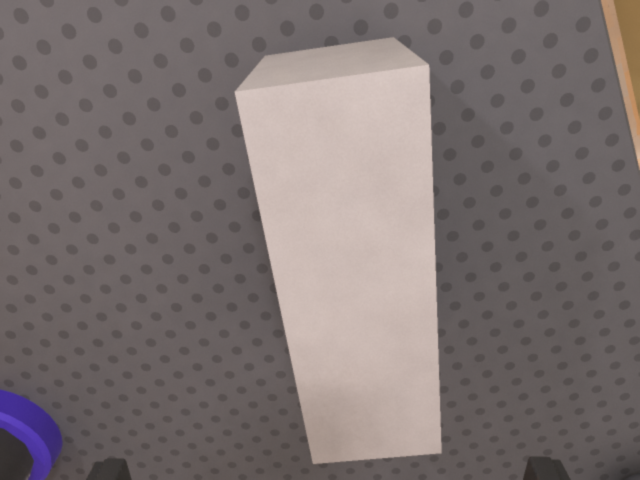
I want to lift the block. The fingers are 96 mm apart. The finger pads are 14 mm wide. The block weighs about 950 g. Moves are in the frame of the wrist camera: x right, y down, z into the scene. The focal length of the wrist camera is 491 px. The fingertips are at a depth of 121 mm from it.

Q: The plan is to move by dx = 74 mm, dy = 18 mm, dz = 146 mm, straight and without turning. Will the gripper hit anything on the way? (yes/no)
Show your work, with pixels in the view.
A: Path of the gripper's tip: (326, 479) to (459, 381)
Height above the table: 177 mm to 54 mm
After 115 mm, a finger hits the block at (320, 410).
Answer: yes
